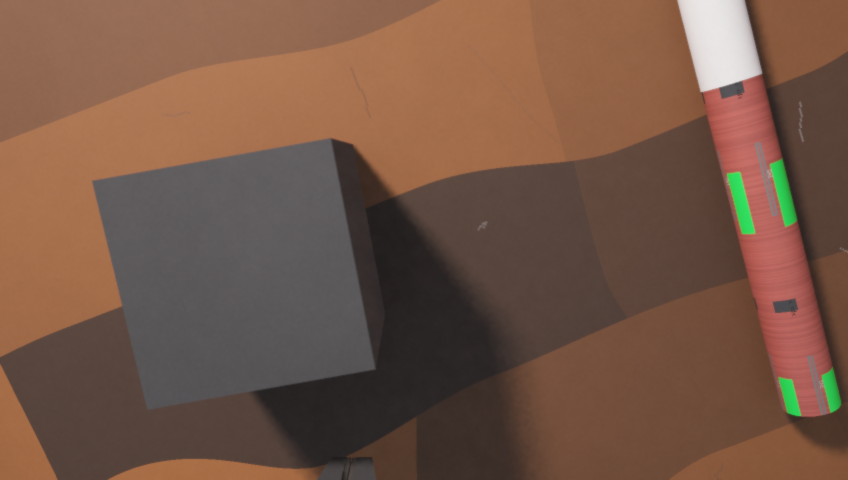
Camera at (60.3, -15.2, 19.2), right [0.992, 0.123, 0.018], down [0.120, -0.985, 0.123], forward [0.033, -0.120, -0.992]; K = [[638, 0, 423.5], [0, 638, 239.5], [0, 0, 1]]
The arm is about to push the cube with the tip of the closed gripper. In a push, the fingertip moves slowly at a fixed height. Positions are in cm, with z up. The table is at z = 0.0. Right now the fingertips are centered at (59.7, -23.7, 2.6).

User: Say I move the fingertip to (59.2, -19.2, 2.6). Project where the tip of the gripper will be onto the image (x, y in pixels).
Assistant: (352, 306)

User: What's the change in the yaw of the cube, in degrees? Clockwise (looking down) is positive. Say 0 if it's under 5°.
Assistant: -16
